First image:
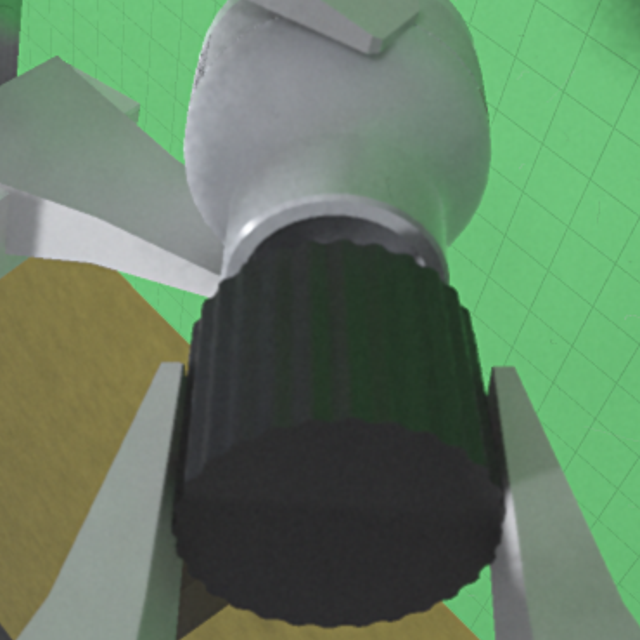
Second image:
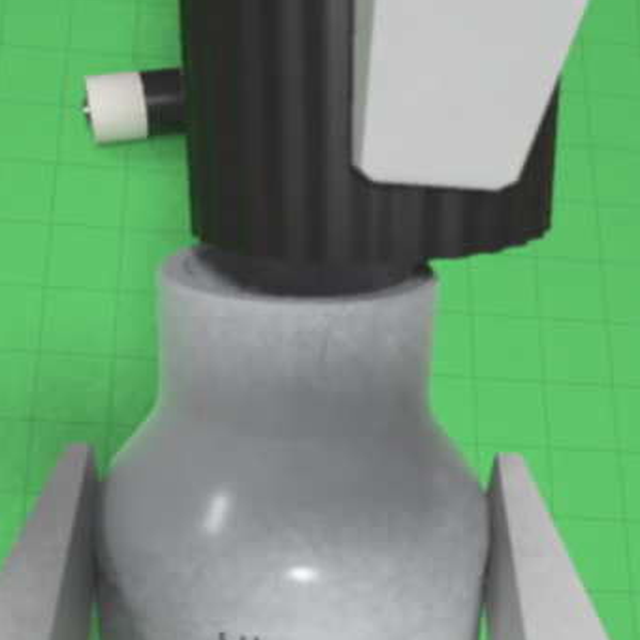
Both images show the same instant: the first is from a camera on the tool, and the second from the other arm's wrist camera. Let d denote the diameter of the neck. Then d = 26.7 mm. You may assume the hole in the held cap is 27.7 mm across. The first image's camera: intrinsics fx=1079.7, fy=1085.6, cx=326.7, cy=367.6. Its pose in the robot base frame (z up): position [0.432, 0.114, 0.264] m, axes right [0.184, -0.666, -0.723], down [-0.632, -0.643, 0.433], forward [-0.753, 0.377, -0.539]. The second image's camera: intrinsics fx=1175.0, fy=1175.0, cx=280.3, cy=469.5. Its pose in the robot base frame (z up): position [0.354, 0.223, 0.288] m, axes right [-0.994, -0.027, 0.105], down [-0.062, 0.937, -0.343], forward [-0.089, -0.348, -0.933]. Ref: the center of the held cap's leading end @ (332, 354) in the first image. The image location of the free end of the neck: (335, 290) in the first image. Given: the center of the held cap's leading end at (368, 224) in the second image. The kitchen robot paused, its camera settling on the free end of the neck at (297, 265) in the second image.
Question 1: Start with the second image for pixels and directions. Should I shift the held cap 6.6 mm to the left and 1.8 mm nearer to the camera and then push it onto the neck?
Not yet. Swing the held cap's tail end 3° to the right, pivoting on its leading end. Then make that move, and guide it straight on.
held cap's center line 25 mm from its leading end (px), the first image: (339, 522)
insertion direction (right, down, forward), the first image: [0.02, -0.71, 0.70]
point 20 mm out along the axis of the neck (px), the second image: (303, 41)
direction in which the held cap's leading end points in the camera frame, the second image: [0.02, 0.92, 0.38]
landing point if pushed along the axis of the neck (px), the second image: (366, 263)
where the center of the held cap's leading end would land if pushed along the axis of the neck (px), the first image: (333, 332)
